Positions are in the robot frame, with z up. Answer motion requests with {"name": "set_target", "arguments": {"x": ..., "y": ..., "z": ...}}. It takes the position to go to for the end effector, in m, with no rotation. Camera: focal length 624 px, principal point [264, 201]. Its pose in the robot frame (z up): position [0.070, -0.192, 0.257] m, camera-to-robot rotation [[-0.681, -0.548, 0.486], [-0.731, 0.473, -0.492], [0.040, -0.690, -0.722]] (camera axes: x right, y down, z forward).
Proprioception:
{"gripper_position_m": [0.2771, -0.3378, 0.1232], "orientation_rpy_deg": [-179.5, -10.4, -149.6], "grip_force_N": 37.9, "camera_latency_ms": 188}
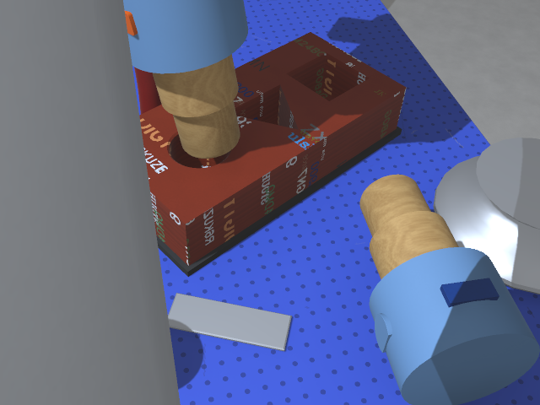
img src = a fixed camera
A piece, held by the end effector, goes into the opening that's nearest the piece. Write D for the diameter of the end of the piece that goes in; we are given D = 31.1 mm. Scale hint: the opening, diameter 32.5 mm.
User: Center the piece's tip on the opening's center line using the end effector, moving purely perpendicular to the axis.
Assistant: {"name": "set_target", "arguments": {"x": 0.2822, "y": -0.3339, "z": 0.1232}}
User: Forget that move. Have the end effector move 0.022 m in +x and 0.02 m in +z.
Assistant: {"name": "set_target", "arguments": {"x": 0.2991, "y": -0.3378, "z": 0.1432}}
